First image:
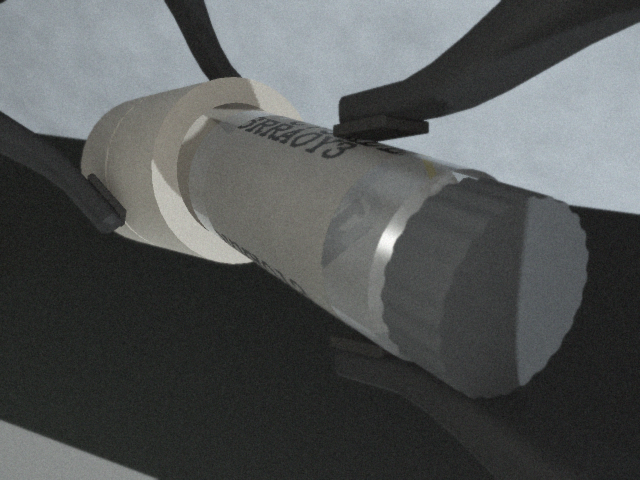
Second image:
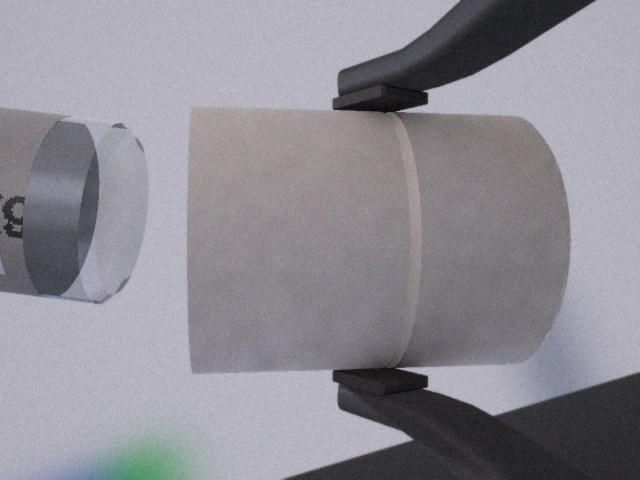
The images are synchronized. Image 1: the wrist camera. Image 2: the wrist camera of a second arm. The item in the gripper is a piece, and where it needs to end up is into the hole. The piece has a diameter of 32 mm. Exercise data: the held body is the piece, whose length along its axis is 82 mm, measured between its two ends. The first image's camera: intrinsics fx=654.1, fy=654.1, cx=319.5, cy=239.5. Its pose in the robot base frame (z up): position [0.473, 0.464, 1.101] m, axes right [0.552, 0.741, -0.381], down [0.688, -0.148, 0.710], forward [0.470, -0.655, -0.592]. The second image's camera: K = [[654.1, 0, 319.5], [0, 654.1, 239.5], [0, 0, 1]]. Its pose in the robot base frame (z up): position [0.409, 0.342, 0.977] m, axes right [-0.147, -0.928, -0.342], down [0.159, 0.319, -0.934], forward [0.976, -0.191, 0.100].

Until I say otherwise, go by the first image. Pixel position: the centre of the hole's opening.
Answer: (240, 171)
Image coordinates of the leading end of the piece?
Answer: (248, 177)
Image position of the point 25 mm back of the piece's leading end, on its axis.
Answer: (303, 202)
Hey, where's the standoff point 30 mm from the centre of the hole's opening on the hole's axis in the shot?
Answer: (306, 172)
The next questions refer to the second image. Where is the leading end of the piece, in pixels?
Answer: (125, 215)
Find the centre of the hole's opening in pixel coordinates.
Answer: (193, 240)
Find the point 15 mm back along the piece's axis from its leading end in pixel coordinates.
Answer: (41, 204)
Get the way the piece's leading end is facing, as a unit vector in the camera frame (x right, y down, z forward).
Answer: [0.99, 0.13, -0.01]
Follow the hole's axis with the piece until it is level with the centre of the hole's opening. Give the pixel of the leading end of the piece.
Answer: (193, 215)
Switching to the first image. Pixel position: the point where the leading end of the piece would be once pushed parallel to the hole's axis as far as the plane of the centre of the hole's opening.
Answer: (225, 176)
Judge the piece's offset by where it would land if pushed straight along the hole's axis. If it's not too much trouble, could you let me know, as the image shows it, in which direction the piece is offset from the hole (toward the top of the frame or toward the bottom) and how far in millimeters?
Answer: Toward the bottom of the frame, 1.2 mm
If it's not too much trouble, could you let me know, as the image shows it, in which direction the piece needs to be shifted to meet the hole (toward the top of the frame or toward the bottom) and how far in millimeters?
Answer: Toward the top of the frame, 1.2 mm
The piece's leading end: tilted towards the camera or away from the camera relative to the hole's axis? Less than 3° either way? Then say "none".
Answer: none
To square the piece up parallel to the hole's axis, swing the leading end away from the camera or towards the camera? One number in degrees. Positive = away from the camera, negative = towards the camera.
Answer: -1
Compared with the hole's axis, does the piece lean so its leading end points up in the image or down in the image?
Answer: Up
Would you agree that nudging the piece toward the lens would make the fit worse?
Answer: Yes
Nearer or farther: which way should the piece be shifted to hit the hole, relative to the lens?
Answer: Farther
